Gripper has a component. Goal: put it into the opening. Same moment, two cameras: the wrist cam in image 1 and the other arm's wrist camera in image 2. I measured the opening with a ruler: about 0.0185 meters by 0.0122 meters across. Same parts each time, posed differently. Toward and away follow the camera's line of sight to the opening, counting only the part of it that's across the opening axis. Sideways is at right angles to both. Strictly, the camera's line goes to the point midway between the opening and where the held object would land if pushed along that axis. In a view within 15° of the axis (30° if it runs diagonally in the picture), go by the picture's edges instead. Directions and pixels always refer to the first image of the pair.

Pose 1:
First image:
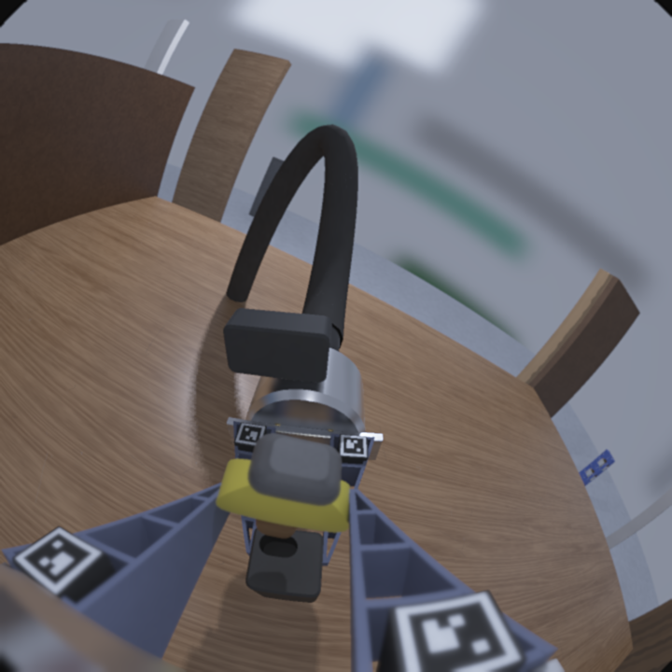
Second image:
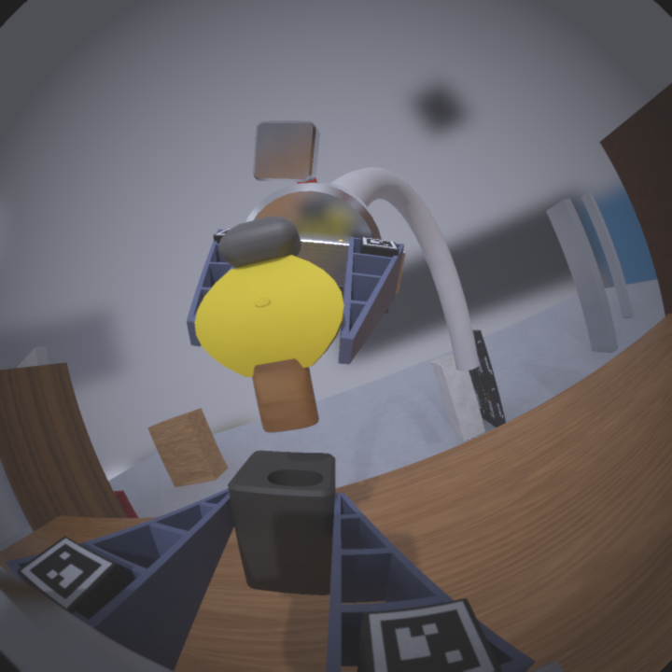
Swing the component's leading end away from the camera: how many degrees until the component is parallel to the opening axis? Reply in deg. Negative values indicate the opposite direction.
-5
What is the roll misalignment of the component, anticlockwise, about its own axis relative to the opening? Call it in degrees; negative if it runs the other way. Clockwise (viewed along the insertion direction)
-1
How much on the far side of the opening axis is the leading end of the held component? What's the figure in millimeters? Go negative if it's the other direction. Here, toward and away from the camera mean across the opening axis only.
+4.0
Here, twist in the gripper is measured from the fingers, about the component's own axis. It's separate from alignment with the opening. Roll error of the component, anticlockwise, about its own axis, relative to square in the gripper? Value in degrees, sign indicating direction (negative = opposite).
-2
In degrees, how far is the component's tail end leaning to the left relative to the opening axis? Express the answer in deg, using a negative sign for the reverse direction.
-9
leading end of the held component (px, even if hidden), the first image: [275, 525]
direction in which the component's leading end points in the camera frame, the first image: [-0.28, 0.78, 0.55]

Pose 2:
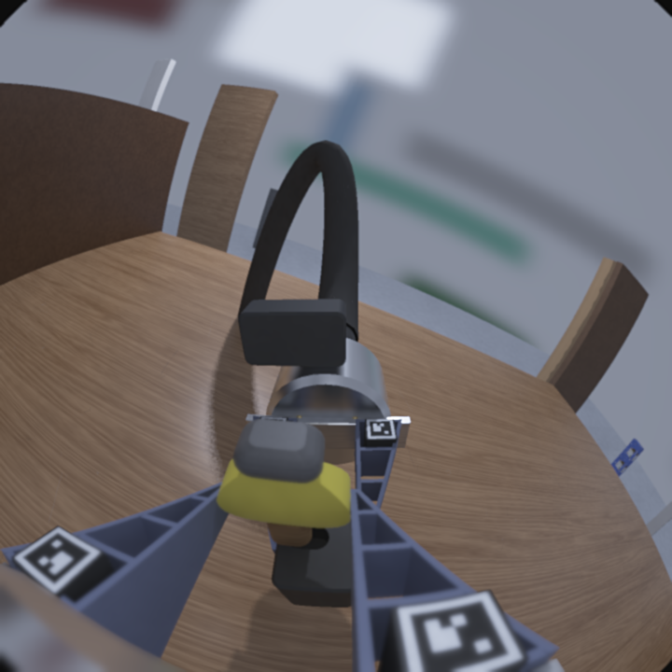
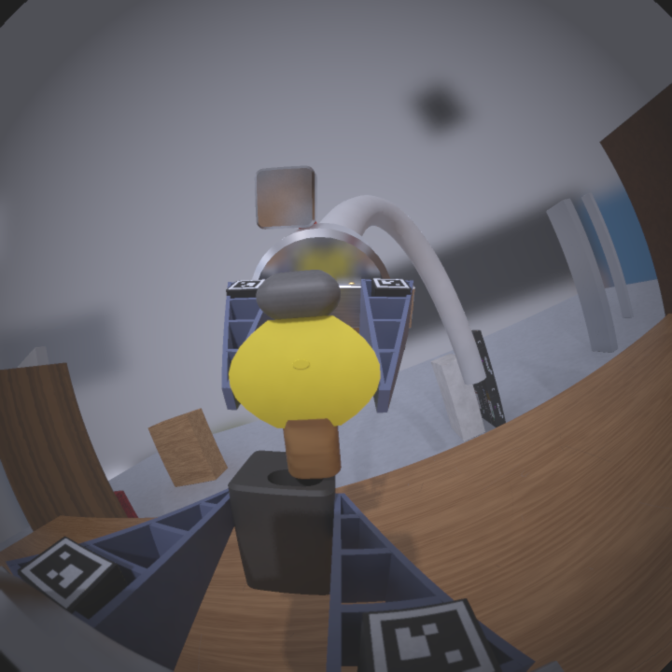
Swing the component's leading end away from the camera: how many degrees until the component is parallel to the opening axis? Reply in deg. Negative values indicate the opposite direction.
+1
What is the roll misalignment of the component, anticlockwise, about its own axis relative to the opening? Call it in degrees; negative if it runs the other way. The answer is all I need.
0
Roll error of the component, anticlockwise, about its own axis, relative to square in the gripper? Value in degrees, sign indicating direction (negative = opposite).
0
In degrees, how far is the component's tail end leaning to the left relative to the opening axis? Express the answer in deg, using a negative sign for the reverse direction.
-5
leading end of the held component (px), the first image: [290, 535]
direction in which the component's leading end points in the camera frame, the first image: [-0.07, 0.90, 0.44]

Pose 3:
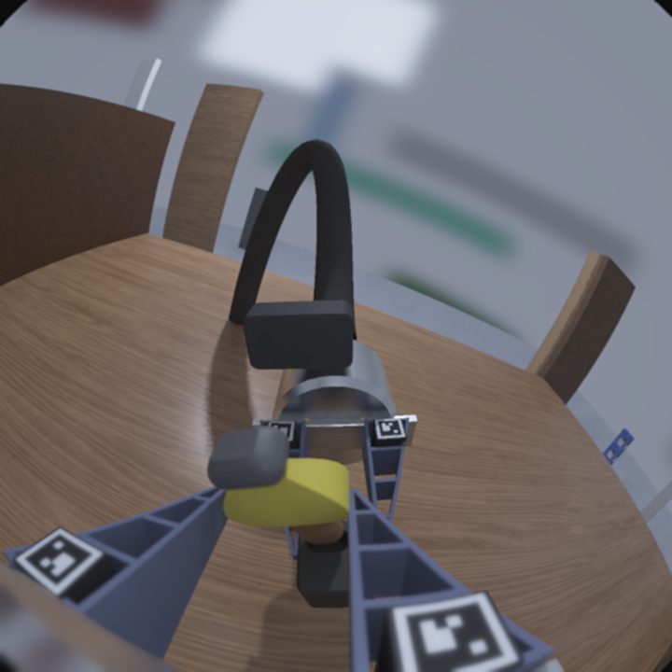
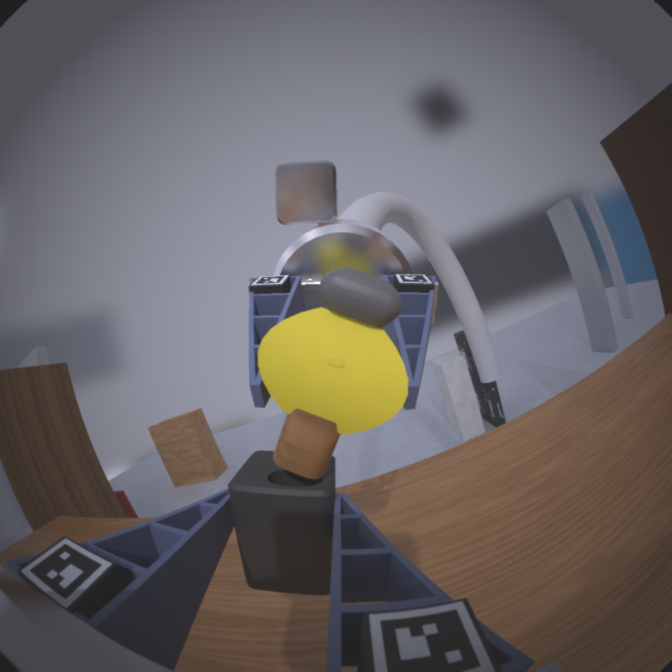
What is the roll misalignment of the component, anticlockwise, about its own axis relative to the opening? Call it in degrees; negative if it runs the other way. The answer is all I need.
-3
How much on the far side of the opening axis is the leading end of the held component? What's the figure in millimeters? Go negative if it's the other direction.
+1.9
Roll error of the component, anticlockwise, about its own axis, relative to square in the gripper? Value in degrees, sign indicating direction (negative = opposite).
0
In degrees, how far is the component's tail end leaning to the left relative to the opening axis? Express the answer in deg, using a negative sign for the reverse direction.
+20
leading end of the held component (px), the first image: [324, 532]
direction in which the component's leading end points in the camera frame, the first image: [0.35, 0.81, 0.47]

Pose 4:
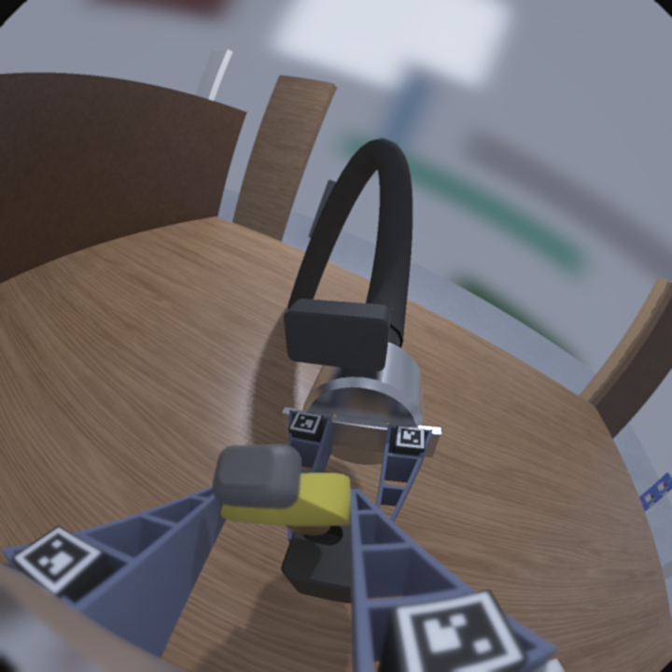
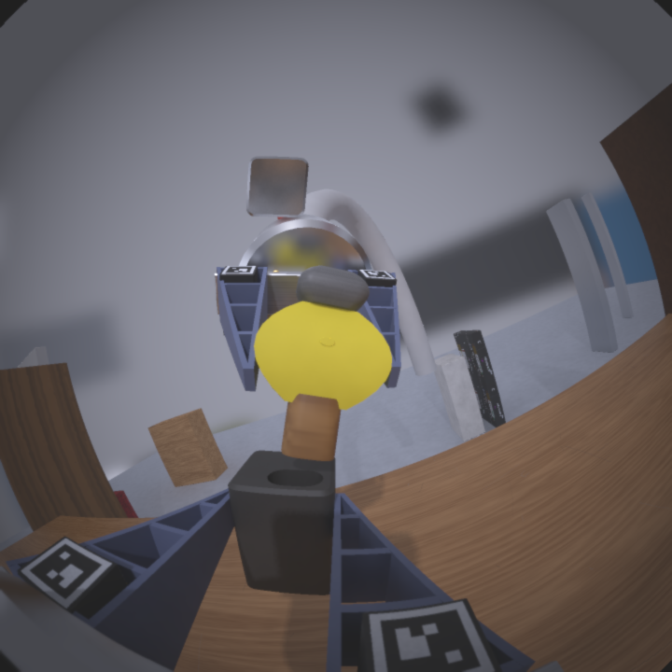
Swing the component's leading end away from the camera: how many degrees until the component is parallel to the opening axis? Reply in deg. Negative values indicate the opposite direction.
-9
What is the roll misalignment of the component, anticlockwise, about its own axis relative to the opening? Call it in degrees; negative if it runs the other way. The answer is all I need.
+11
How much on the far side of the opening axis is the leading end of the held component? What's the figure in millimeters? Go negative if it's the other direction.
+1.7
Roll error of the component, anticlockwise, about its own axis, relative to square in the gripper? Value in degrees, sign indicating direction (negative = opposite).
+1
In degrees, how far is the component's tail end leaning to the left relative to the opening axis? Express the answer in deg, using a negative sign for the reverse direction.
+12
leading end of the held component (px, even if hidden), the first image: [311, 523]
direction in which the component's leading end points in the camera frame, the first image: [0.18, 0.75, 0.64]
